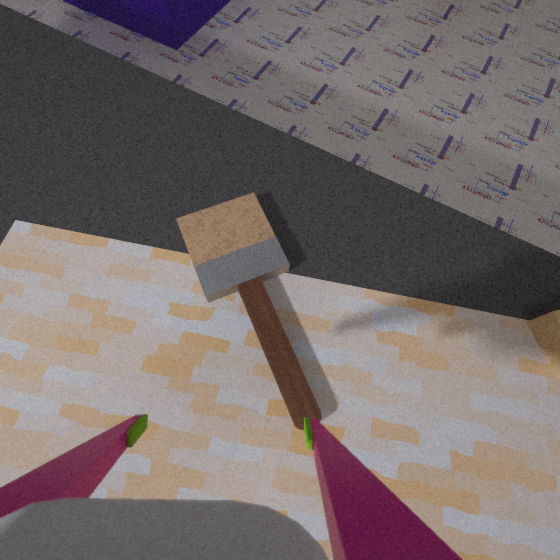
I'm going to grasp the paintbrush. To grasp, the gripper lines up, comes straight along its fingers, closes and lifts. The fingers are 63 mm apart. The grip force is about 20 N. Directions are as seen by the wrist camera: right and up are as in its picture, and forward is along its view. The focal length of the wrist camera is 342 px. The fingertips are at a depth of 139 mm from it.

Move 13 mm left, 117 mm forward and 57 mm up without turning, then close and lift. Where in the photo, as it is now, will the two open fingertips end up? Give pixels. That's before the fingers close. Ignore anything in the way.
(191, 279) and (276, 281)

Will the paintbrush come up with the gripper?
Yes.

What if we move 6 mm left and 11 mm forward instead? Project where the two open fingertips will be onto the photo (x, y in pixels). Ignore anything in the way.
(143, 410) and (287, 412)

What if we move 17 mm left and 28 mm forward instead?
(135, 396) and (264, 399)

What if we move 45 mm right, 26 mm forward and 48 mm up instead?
(262, 299) and (393, 302)

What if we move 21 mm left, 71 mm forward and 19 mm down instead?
(159, 404) and (262, 405)

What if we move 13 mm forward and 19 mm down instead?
(159, 450) and (301, 453)

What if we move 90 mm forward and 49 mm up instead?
(200, 292) and (294, 294)

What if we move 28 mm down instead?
(148, 491) and (303, 493)
